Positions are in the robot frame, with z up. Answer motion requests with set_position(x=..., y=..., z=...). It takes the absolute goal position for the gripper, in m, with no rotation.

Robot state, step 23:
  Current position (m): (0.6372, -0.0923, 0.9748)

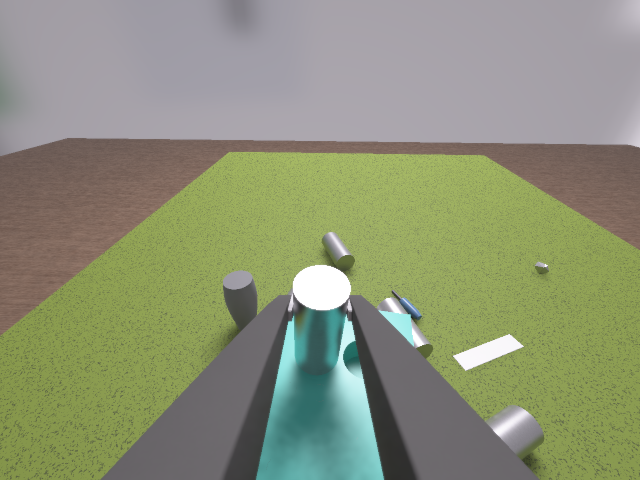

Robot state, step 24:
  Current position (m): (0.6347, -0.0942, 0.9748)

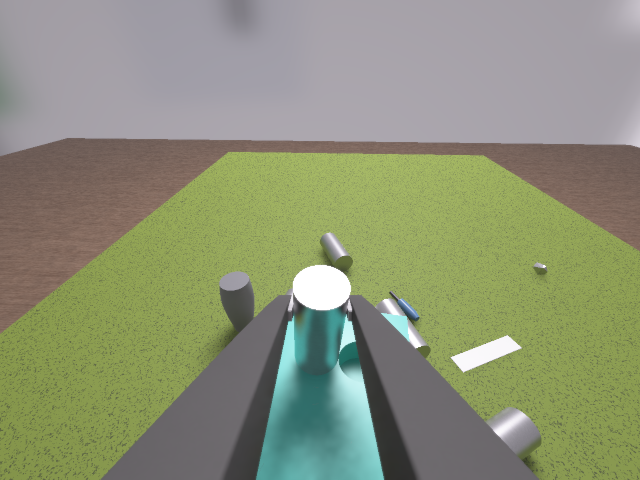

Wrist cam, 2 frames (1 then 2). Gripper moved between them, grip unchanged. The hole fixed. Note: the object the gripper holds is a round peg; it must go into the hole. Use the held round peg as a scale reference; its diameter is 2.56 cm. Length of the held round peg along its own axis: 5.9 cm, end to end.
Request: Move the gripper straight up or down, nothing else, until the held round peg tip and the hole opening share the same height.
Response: set_position(x=0.6347, y=-0.0942, z=0.9703)
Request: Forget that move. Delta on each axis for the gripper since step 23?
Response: (-0.0025, -0.0019, 0.0000)
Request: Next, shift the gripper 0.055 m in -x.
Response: set_position(x=0.5797, y=-0.0942, z=0.9748)
